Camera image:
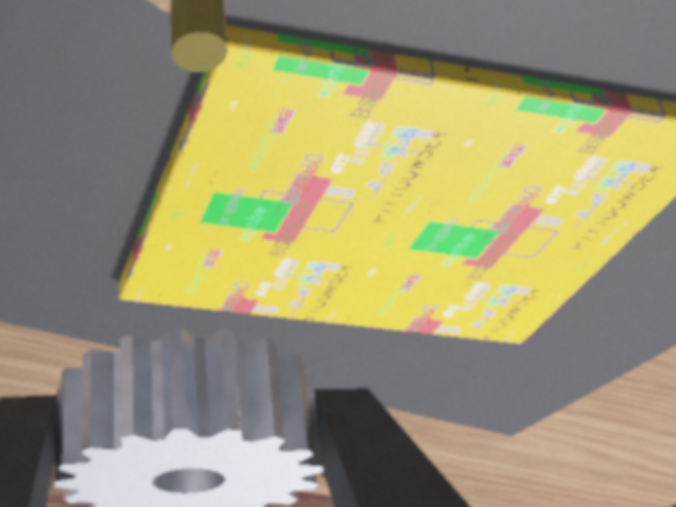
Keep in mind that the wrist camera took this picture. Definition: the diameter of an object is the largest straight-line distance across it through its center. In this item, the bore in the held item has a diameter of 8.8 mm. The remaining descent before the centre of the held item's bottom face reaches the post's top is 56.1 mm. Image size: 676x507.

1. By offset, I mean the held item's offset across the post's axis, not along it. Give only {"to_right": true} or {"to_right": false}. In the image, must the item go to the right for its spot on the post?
{"to_right": true}

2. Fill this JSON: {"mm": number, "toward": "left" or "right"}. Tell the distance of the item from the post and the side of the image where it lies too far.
{"mm": 4.0, "toward": "left"}

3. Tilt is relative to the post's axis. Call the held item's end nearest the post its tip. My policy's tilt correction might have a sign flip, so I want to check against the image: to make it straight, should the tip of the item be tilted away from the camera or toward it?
The tip should be tilted away from the camera.

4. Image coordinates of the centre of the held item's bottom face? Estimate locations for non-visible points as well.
(184, 387)

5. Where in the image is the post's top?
(199, 52)

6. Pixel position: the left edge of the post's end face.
(171, 54)

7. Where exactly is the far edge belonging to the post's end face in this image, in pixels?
(200, 72)

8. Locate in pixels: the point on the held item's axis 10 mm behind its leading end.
(188, 464)

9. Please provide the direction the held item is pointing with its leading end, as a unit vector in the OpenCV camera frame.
[-0.04, -0.85, 0.52]

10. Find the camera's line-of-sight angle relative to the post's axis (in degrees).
46

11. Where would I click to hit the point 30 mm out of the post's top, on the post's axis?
(208, 214)

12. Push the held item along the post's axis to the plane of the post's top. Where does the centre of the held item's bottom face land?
(173, 54)

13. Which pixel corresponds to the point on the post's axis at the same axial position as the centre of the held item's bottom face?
(217, 386)

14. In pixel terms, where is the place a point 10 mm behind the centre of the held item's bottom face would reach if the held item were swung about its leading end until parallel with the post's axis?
(187, 463)
